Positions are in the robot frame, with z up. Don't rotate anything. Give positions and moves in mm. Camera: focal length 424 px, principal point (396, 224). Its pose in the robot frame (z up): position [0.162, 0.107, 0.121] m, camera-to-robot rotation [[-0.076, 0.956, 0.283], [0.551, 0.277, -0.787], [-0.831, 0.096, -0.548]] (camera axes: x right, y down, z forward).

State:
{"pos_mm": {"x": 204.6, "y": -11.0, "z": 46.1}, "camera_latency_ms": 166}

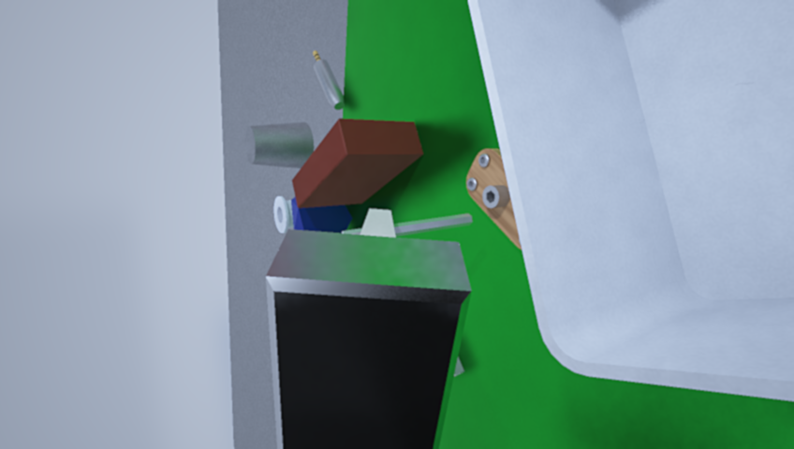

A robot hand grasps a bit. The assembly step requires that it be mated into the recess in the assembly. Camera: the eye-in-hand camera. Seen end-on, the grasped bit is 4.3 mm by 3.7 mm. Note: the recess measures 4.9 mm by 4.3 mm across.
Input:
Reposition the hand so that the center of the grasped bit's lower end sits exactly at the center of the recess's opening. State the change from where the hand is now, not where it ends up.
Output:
{"x": -8.2, "y": 1.0, "z": -8.3}
